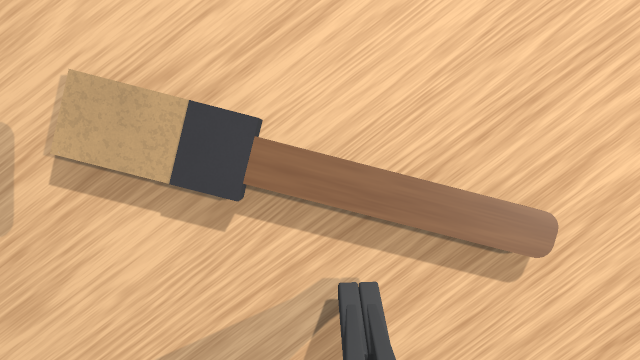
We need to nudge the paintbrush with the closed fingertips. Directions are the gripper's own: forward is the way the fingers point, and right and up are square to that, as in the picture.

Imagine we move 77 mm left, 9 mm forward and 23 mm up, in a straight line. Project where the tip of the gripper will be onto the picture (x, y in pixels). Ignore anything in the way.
[154, 231]

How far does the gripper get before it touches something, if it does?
All the way
